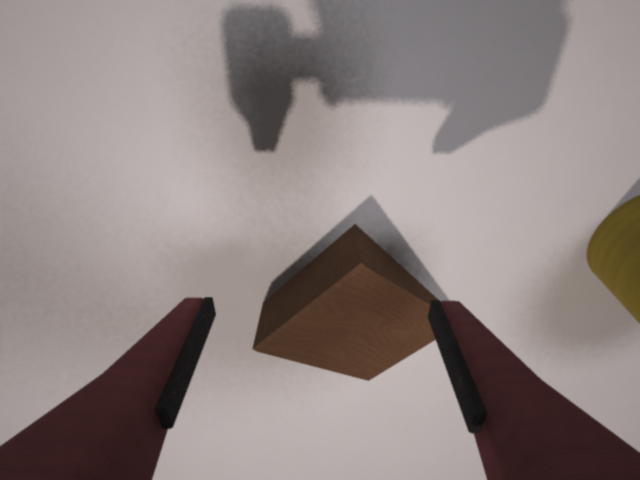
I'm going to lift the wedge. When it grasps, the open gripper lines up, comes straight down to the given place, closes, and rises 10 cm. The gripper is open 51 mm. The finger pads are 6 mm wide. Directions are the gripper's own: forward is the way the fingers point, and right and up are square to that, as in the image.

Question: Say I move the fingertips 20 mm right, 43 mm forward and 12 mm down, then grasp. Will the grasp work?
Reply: No.

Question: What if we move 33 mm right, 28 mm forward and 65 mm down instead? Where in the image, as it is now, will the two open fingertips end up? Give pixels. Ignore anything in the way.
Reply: (339, 382) and (466, 384)

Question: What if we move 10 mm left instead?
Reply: (174, 304) and (388, 307)

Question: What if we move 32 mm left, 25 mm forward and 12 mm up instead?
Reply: (120, 211) and (299, 212)

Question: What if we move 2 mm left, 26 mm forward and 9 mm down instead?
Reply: (236, 272) and (398, 274)
